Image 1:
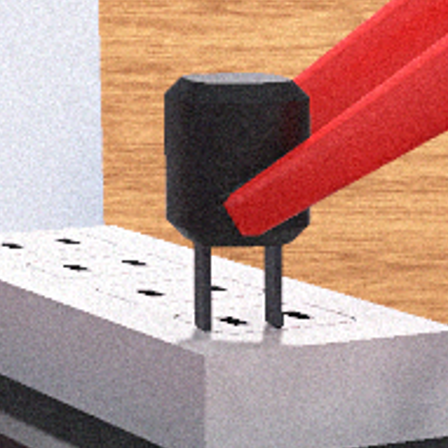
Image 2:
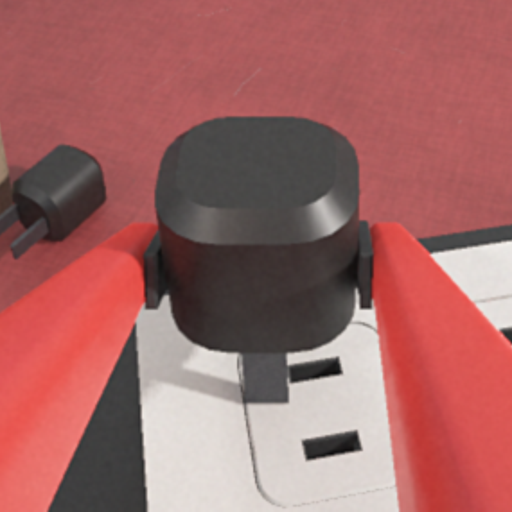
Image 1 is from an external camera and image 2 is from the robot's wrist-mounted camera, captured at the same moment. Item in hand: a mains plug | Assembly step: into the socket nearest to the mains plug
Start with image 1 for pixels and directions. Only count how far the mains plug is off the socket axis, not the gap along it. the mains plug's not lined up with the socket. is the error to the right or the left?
to the left

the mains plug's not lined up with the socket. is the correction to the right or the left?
to the right

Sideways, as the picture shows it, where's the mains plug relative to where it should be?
Too far left

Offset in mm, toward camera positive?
9.8 mm

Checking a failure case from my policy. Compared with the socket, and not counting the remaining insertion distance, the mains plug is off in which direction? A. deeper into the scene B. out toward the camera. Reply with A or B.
B
